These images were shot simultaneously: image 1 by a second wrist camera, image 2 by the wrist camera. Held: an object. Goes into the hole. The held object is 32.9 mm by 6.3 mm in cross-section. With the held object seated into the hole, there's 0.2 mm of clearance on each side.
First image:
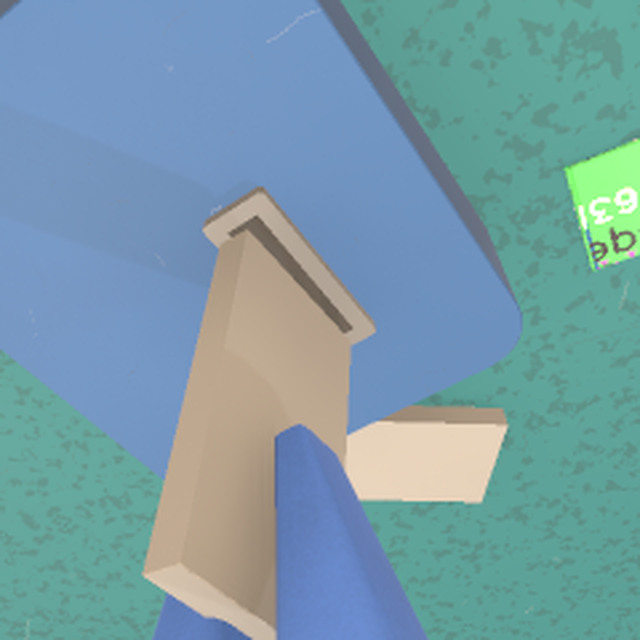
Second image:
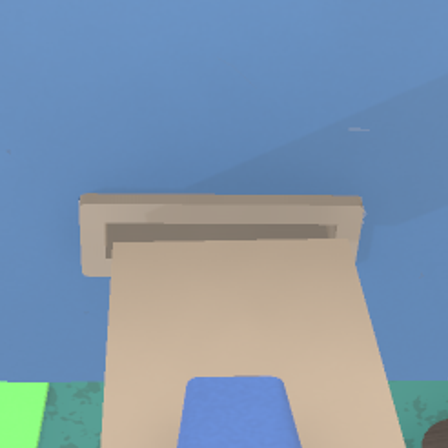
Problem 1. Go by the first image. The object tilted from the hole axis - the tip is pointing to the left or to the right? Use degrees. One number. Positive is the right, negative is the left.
+7.2

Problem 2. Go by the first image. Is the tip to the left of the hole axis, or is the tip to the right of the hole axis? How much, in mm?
1 mm left

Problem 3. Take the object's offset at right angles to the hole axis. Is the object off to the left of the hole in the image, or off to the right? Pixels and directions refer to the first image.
It's off to the left.

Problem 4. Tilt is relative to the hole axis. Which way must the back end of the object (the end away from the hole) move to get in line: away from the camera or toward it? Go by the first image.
Toward it

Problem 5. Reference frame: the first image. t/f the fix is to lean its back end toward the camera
true

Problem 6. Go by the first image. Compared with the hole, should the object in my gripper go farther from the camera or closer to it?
It should go farther from the camera.

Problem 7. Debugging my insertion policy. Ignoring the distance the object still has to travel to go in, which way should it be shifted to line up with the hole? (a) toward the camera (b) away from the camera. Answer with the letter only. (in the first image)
b
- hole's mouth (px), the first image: [293, 283]
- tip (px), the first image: [288, 294]
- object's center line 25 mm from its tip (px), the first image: [275, 395]
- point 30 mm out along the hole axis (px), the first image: [301, 392]
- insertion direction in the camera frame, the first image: [-0.01, -0.63, 0.78]
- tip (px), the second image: [230, 258]
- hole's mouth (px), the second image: [220, 241]
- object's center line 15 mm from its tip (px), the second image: [237, 321]
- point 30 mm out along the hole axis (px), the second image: [232, 399]
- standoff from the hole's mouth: 4 mm
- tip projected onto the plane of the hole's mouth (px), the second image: [229, 238]
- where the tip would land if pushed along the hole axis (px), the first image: [287, 280]

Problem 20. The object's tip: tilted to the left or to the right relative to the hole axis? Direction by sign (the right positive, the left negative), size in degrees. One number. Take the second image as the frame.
-0.7
